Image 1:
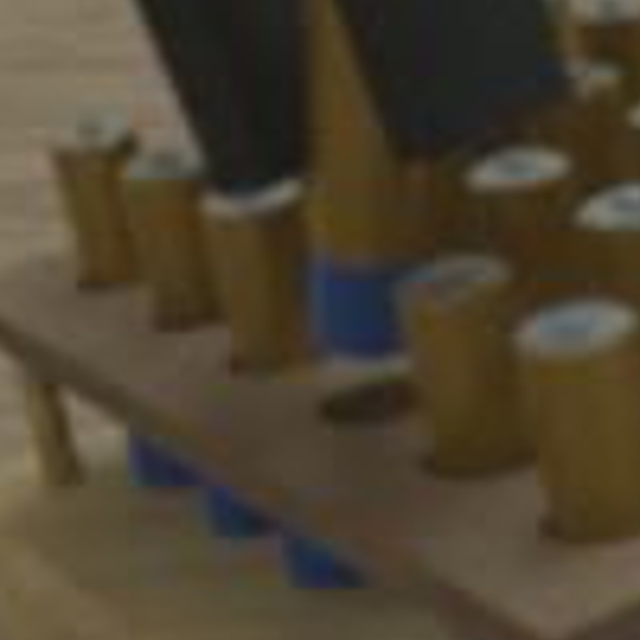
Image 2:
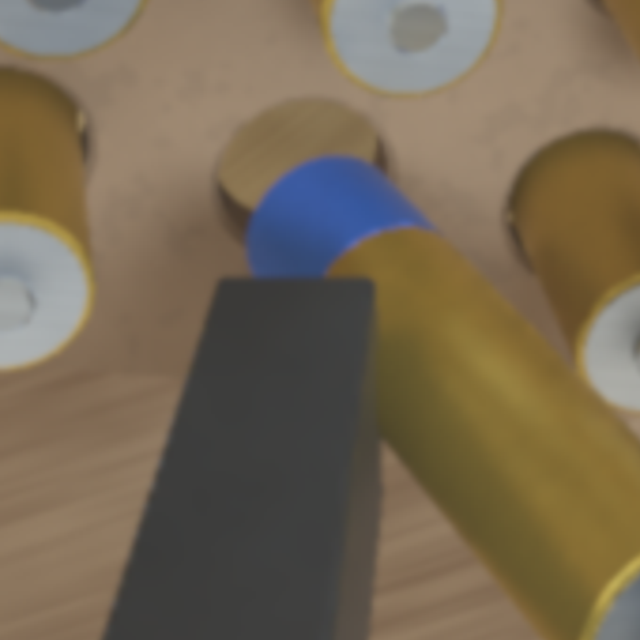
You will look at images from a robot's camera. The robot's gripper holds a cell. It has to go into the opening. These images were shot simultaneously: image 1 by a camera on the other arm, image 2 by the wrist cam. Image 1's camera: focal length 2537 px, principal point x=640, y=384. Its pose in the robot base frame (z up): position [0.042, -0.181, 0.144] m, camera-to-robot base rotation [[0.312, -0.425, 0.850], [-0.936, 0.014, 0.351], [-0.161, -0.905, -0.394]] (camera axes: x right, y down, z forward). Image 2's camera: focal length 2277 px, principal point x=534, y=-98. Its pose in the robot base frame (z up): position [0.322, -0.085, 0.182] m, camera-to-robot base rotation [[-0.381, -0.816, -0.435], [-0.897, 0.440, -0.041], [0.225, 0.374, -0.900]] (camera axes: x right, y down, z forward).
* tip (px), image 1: x=369, y=334
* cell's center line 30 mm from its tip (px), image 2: x=540, y=477
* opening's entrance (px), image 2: x=305, y=180
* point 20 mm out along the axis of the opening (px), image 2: x=350, y=345
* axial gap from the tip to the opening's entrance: 6.7 mm

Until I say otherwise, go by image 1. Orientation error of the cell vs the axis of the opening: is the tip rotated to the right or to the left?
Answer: left

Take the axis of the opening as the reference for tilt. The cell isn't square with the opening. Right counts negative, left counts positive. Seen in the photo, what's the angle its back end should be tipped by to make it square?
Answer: 10°
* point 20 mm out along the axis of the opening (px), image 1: x=338, y=209

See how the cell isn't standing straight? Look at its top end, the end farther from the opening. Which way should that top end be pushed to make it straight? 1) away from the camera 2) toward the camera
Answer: 1

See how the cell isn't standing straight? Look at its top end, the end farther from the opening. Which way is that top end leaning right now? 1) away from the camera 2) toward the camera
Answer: 2
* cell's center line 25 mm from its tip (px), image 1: x=365, y=104
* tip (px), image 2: x=320, y=227
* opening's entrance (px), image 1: x=380, y=397
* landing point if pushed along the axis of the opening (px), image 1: x=383, y=397
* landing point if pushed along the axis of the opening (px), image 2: x=306, y=176

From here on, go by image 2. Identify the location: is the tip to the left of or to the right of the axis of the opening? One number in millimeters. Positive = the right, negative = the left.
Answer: 0.2

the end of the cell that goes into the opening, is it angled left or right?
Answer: left
